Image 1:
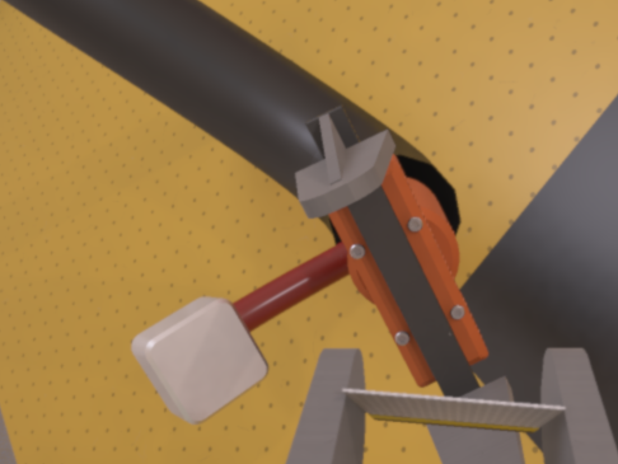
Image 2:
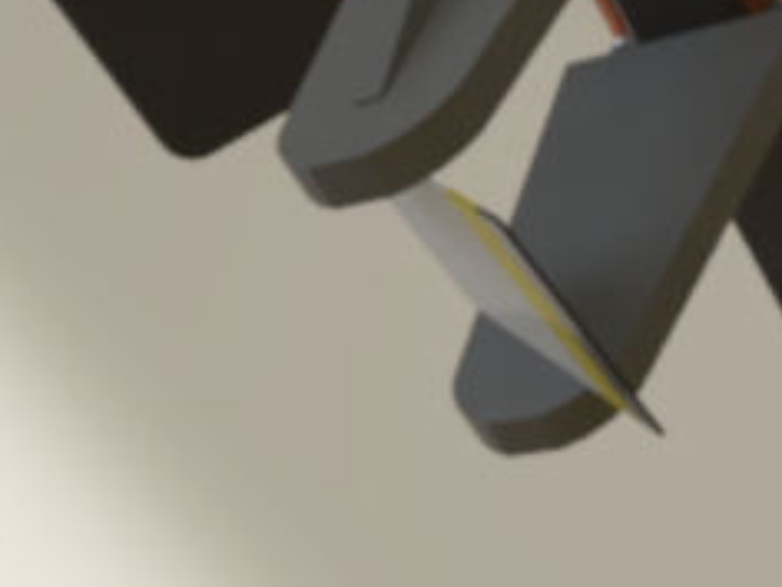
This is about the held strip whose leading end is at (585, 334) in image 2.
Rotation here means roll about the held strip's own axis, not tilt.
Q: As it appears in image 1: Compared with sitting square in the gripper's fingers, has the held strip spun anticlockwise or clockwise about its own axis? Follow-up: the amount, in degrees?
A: clockwise, 4.6 deg

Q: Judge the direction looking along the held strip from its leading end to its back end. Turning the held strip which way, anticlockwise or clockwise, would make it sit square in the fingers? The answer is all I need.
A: clockwise
